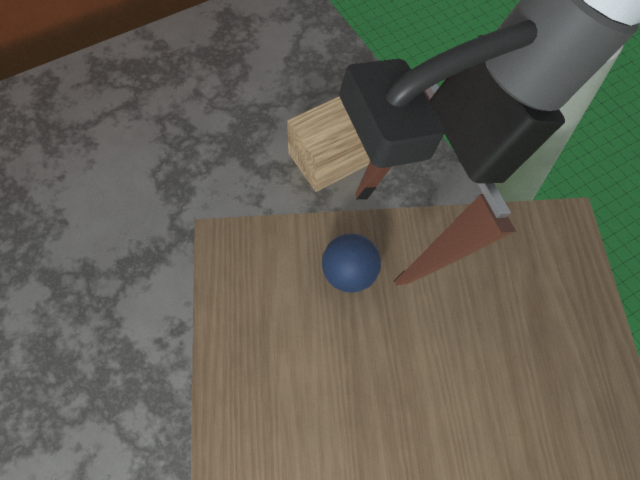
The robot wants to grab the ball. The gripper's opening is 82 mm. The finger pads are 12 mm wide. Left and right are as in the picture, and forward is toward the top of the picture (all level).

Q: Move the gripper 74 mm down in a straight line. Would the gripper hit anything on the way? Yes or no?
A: Yes
